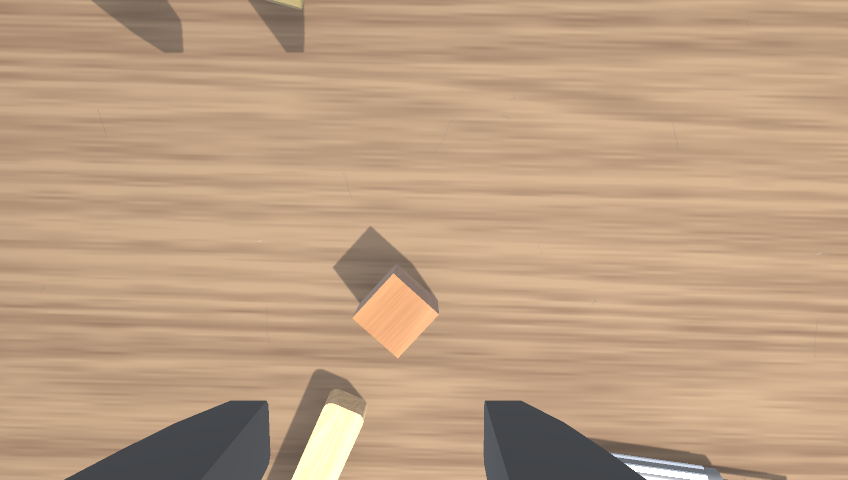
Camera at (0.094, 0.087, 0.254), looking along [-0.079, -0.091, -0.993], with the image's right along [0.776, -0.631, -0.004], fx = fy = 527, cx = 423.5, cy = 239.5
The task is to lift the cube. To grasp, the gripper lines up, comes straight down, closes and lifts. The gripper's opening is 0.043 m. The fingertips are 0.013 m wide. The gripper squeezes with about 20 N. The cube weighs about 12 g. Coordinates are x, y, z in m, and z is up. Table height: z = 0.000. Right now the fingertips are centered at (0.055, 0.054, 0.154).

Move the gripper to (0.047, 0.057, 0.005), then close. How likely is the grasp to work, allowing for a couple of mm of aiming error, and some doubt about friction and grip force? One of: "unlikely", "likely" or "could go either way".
could go either way
